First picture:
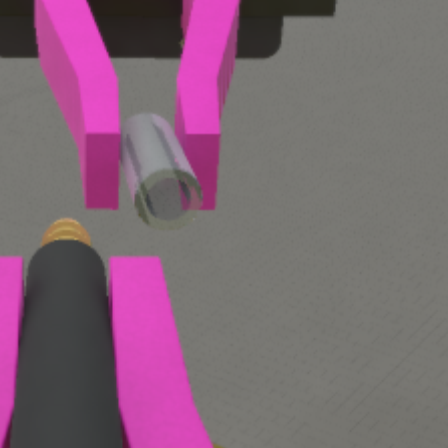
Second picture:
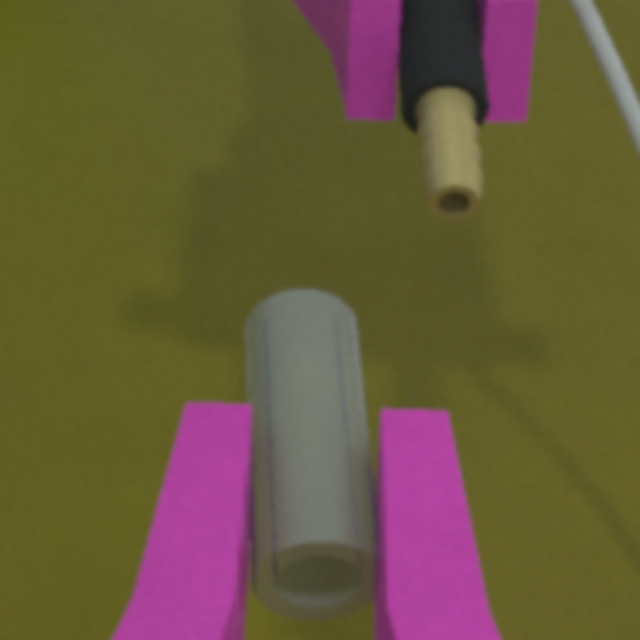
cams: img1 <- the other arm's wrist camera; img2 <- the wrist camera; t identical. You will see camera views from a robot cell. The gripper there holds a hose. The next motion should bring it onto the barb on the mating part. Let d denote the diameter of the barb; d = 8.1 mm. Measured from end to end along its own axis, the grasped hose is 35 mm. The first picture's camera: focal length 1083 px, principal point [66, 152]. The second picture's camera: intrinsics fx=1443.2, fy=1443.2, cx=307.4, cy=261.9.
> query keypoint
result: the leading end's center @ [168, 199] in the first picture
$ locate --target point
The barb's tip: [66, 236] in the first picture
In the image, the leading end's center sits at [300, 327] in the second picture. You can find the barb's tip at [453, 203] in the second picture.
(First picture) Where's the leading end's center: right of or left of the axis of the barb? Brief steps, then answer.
Leading end at [168, 199], barb at [66, 236]
Gap along the axis ≈ 21.0 mm
Pushed straight on, it lands at [180, 236]
Its miss has a component of 112.6 px right
Scale that way ≈ 6.01 px/mm
Offset = 112.6 / 6.01 = 18.7 mm
Answer: right
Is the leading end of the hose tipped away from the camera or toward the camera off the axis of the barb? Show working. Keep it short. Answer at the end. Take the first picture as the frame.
Leading end at [168, 199]
30 mm back along its center line: [148, 148]
If it were straight, that would be at [155, 158]
The difference has a component of 10.8 px toward the camera
At about 4.54 px/mm, that's 10.8 / 4.54 = 2.4 mm
Its back end leans asin(2.4 / 30) = 5° that way, so its leading end points away from the camera
Answer: away
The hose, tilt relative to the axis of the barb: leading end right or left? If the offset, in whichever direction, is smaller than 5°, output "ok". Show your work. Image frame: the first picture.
Leading end at [168, 199]
30 mm back along its center line: [148, 148]
If it were straight, that would be at [155, 158]
The difference has a component of 6.1 px left
At about 4.73 px/mm, that's 6.1 / 4.73 = 1.3 mm
Its back end leans asin(1.3 / 30) = 2° that way, so its leading end points right
Answer: ok
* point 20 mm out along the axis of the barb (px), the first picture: [66, 201]
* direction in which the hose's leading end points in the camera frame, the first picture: [0.06, 0.32, -0.95]
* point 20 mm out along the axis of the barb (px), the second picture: [465, 323]
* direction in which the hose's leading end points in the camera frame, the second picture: [-0.05, -0.67, 0.74]
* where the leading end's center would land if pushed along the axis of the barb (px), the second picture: [302, 200]
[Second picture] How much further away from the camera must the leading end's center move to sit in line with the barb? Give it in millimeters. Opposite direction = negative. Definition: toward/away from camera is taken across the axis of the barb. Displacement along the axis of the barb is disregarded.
1.6
